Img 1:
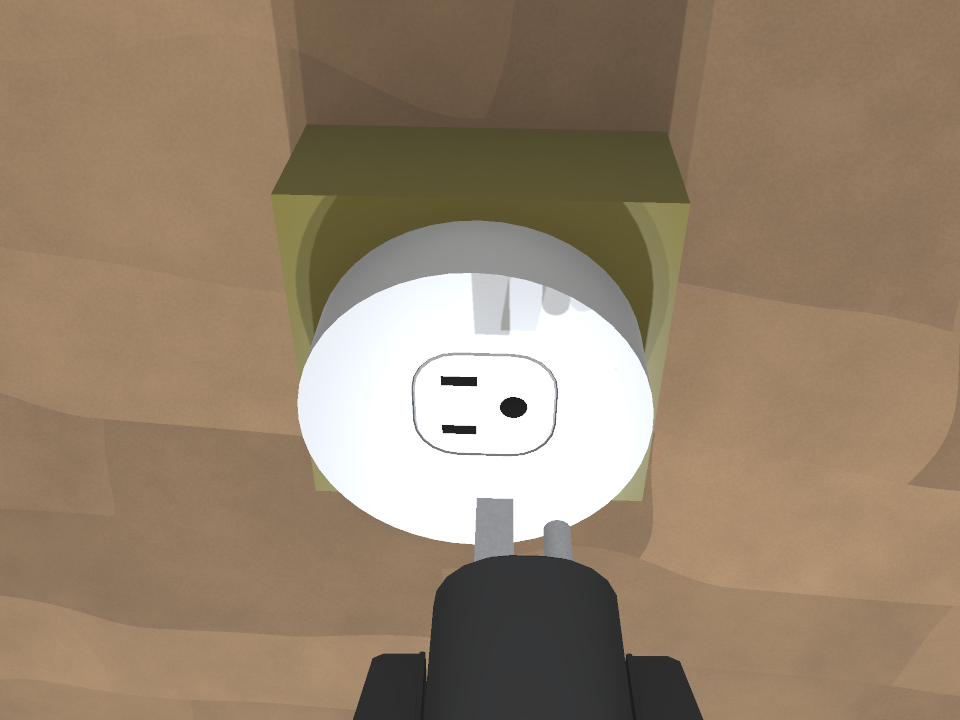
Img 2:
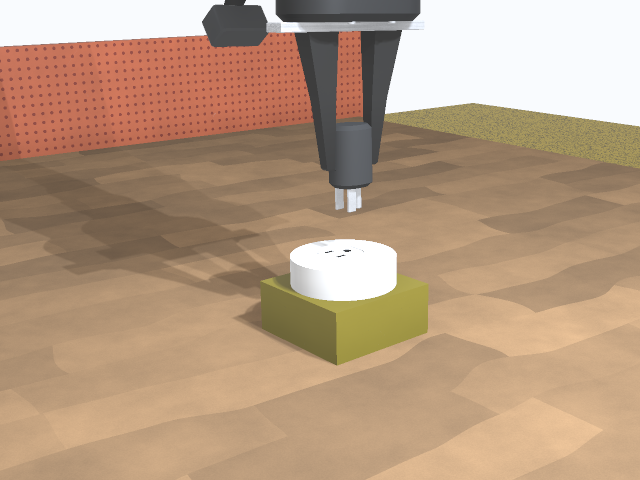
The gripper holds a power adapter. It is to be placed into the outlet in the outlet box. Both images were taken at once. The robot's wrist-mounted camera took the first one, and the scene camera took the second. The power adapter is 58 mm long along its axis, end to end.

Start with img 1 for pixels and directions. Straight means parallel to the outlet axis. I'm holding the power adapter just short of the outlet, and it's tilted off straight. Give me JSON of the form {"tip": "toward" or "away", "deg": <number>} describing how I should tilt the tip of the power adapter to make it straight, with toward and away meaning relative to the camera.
{"tip": "toward", "deg": 2}

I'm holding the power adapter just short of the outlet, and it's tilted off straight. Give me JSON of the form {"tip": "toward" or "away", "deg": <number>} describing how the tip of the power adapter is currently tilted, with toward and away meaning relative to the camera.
{"tip": "away", "deg": 2}

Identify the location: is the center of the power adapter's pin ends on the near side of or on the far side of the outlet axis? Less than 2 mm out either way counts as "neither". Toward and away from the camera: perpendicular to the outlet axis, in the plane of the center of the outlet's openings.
far side

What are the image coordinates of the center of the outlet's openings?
(484, 406)

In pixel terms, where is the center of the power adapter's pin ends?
(523, 526)

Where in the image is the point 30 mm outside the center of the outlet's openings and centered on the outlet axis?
(478, 516)

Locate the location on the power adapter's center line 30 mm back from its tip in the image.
(526, 673)

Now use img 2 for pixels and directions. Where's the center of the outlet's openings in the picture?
(340, 252)

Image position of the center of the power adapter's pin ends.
(351, 209)

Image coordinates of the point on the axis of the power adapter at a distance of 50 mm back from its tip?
(349, 135)

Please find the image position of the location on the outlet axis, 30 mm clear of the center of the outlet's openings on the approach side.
(340, 210)

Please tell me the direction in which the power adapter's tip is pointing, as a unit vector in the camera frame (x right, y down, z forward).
[0.03, 0.97, 0.25]

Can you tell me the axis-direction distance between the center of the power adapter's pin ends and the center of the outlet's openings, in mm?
29.7 mm

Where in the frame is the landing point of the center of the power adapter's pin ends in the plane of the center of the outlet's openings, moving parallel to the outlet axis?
(351, 250)

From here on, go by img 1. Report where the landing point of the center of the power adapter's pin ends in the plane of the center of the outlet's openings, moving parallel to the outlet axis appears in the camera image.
(523, 417)
